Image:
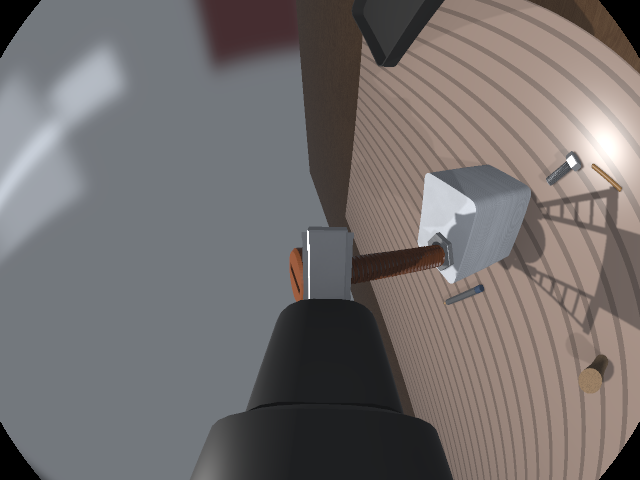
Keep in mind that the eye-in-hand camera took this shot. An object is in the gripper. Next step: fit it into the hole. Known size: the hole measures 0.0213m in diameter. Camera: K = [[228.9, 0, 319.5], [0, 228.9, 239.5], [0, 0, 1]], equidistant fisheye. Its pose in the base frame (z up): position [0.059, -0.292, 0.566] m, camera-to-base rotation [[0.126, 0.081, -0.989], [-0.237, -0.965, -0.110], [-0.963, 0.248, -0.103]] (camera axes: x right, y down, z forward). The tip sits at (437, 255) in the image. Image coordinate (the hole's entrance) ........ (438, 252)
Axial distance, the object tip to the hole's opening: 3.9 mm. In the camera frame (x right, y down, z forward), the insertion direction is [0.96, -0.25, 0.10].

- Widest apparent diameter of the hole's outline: 23 px
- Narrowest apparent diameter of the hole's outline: 12 px
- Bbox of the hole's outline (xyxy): [431, 241, 445, 264]
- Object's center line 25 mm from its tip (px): (417, 259)
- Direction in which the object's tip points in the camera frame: [0.95, -0.08, 0.31]
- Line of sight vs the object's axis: 43 degrees
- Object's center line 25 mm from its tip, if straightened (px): (414, 263)
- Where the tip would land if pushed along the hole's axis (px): (440, 254)
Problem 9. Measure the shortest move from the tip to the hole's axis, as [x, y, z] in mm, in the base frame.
[-4.4, 0.9, 0.0]
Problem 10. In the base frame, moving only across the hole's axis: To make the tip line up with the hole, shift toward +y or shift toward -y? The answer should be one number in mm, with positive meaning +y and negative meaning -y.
0.9
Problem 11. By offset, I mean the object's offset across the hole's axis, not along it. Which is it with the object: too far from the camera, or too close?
Too close to the camera, 3.9 mm.
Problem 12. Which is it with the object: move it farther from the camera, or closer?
Move it farther from the camera, 3.9 mm.
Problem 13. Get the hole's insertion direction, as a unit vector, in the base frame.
[0.00, 0.00, -1.00]
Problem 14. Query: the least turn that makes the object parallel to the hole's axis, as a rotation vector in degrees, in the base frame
[10, -11, 0]
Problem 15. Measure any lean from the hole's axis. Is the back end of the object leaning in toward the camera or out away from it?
toward
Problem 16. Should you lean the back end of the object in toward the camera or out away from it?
away
